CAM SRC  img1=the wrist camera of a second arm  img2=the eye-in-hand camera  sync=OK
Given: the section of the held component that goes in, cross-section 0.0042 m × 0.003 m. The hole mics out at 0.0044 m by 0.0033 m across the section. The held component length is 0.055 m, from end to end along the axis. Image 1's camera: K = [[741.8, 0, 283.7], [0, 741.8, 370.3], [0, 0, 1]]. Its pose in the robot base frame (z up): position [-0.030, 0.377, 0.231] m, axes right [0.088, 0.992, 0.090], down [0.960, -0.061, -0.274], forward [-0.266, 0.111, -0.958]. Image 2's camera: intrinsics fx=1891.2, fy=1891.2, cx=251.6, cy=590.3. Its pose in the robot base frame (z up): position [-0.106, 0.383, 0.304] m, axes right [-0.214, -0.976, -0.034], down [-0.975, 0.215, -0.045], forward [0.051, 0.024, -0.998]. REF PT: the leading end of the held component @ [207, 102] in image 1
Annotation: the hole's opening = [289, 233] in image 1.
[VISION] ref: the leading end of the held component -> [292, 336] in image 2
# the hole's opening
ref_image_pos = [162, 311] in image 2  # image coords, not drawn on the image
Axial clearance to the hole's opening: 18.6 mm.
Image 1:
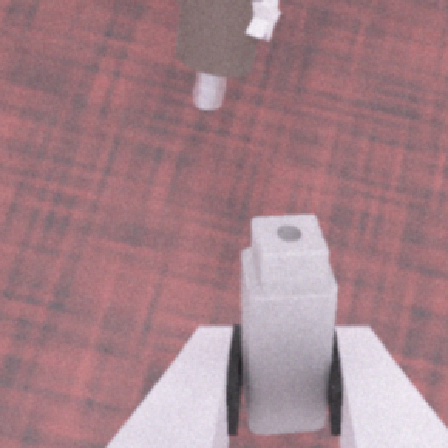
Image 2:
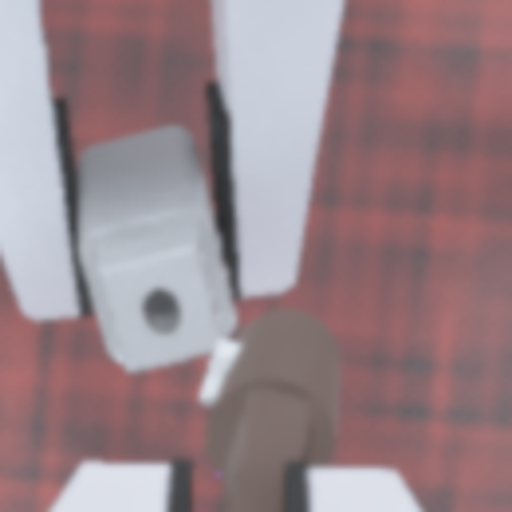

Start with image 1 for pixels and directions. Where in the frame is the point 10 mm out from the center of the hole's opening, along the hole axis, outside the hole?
[291, 161]
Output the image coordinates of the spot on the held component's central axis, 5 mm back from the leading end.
[214, 57]
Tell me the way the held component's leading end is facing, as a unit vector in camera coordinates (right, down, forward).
[-0.22, 0.73, 0.65]
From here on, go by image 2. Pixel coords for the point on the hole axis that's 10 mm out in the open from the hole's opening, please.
[168, 357]
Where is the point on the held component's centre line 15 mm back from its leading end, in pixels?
[274, 419]
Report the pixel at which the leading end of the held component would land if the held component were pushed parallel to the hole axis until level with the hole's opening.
[269, 252]
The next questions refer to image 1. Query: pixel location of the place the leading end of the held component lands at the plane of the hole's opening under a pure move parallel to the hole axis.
[213, 248]
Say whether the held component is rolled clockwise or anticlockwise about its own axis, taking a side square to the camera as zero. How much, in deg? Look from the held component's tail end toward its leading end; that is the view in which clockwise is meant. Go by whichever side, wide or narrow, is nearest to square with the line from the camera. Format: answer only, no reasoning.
Clockwise, 22°
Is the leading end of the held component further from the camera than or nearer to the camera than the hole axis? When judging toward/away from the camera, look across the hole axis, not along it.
Nearer
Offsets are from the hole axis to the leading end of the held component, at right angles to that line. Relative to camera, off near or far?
Near
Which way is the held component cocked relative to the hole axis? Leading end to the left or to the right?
Left
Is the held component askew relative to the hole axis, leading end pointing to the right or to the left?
Left
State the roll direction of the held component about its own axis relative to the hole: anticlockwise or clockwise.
Clockwise
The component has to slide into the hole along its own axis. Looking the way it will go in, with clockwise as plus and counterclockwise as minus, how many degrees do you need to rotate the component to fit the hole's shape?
-30°
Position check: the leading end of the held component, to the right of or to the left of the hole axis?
Left
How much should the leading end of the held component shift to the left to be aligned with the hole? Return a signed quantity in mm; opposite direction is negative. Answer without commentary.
-9.7
